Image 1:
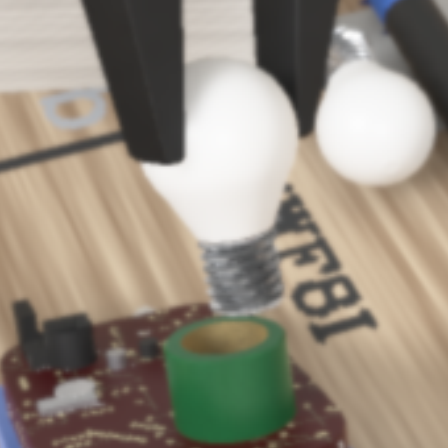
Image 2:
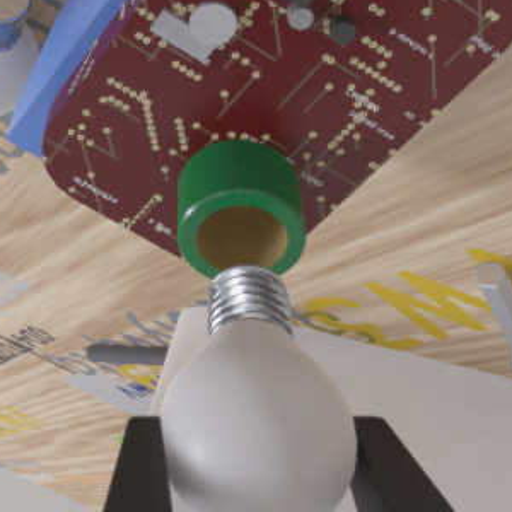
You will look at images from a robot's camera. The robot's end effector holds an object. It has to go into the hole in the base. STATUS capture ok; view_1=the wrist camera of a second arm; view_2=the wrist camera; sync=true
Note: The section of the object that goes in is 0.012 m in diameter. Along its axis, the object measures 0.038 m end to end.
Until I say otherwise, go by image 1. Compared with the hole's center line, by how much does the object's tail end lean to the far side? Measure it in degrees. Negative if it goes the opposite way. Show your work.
If it were straight, the object would be seen about 70° from end-on
It's seen about 71° from end-on
Its tail end leans 71 - 70 = 1° to the far side, so its leading end points to the near side
Final answer: 1
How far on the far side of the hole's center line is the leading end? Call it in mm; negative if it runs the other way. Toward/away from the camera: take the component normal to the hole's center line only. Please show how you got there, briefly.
Image 1: leading end at (248, 303), hole at (224, 337)
Image 2: leading end at (248, 293), hole at (241, 240)
Let g be the gap along the axis, d the offset away from image 1's camera, and s the offset to the right in image 1
s ≈ 4.5 mm
In image 1 it looks 4.6 mm out along the axis: 0.93 g + 0.36 d = 4.6
In image 2 it looks 0.5 mm across the axis (right is positive): 0.8 d + 0.6 s = 0.5
Solving: g = 6.0 mm, d = -2.7 mm
Final answer: -2.7
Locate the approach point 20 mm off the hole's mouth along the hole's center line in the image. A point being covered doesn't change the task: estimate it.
(206, 214)
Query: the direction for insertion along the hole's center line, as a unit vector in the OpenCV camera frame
[0.15, 0.97, 0.20]
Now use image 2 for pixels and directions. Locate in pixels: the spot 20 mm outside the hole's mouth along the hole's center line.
(247, 340)
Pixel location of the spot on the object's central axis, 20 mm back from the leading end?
(253, 396)
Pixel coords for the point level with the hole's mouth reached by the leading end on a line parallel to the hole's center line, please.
(246, 266)
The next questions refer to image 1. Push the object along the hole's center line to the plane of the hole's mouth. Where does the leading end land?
(253, 340)
